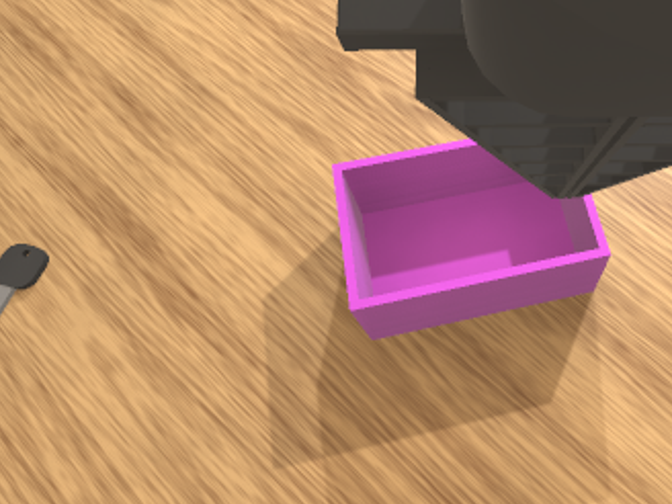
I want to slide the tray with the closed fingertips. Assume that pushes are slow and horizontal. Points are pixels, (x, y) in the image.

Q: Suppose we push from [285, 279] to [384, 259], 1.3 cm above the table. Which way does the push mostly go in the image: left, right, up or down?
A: right

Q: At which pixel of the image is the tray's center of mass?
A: [469, 235]

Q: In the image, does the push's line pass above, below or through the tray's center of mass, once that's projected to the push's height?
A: Through it

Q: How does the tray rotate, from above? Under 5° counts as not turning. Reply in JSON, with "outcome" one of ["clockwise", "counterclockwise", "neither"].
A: {"outcome": "neither"}
